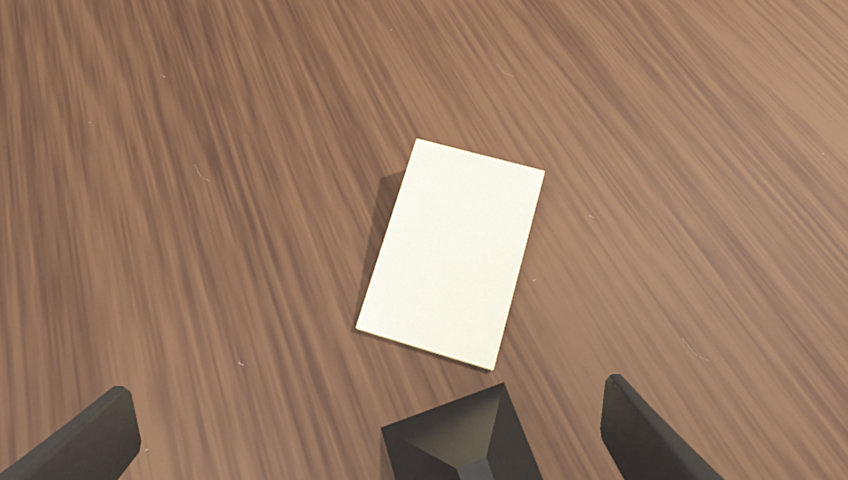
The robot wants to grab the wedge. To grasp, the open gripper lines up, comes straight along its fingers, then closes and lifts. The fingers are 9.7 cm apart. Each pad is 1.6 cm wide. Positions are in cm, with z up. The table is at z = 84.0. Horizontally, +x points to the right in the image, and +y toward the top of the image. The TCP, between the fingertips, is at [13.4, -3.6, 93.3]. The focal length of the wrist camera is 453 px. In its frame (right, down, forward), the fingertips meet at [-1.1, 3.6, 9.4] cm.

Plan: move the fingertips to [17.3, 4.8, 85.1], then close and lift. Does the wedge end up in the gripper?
Yes
